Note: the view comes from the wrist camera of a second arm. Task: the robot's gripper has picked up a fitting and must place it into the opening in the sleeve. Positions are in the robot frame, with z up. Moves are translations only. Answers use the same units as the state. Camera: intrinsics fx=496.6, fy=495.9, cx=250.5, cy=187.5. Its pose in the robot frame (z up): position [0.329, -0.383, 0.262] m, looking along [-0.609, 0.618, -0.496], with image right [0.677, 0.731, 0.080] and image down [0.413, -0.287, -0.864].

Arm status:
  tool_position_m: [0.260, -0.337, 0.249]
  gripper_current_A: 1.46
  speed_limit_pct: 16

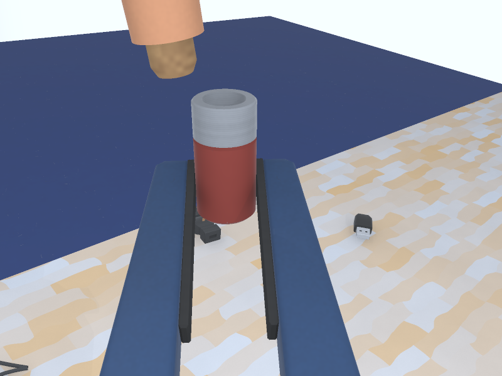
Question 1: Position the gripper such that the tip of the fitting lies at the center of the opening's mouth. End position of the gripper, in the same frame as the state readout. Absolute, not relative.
[0.261, -0.327, 0.243]
